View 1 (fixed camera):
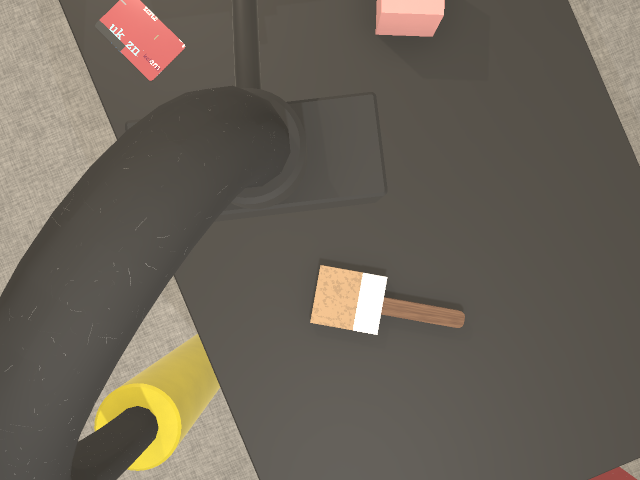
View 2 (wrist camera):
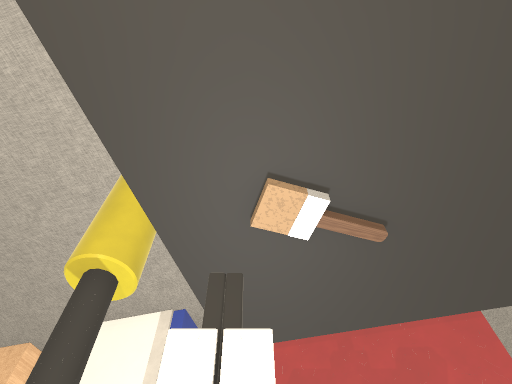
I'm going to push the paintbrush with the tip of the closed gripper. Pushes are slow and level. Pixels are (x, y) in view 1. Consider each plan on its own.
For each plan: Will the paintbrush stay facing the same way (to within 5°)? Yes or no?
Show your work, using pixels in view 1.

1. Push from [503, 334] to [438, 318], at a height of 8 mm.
Center of mass: [372, 303]
Looking along the push, its line passes 1 mm right of the center of mass.
That leaves almost no lever to turn it.
Answer: Yes

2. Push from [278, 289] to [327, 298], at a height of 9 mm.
Center of mass: [372, 303]
Looking along the push, its line passes 2 mm right of the center of mass.
That leaves almost no lever to turn it.
Answer: Yes

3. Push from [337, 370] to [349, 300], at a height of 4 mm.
Center of mass: [372, 303]
Looking along the push, its line passes 25 mm left of the center of mass.
Pushing on the left turns it clockwise.
Answer: No
